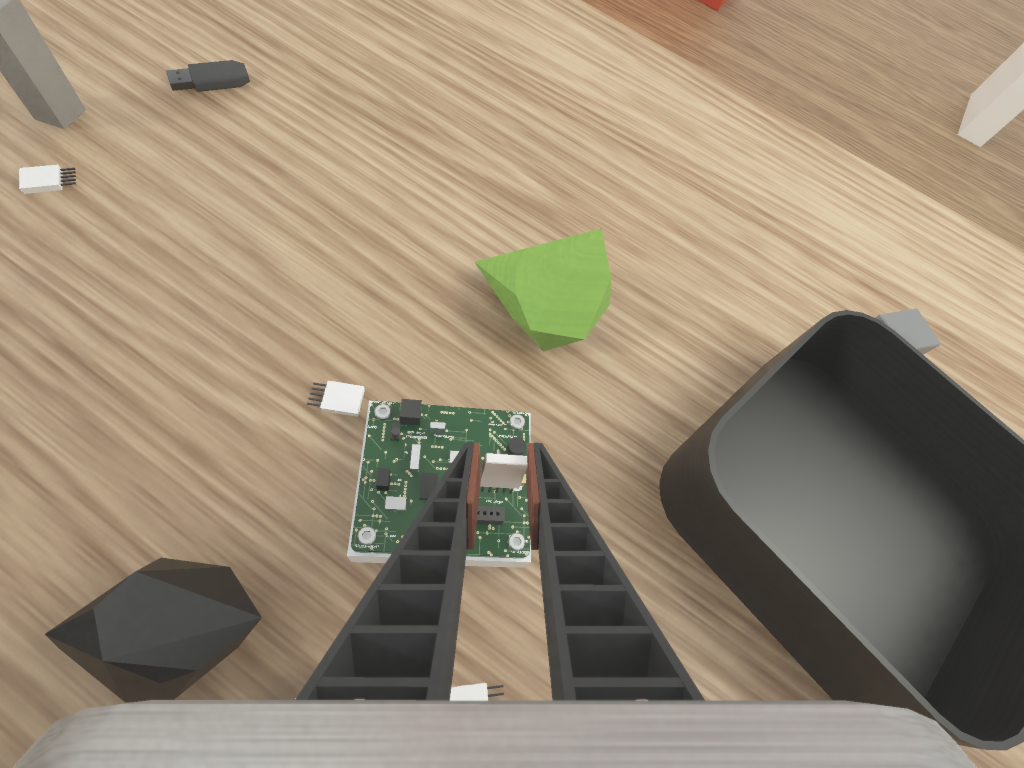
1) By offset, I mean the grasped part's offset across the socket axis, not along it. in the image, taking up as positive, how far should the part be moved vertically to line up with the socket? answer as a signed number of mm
-3.4 mm
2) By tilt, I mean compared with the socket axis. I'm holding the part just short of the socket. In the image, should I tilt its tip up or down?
Up
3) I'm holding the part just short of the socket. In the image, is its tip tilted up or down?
Down
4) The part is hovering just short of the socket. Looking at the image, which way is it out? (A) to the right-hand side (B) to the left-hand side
A
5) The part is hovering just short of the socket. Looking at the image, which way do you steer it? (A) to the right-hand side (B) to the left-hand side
B
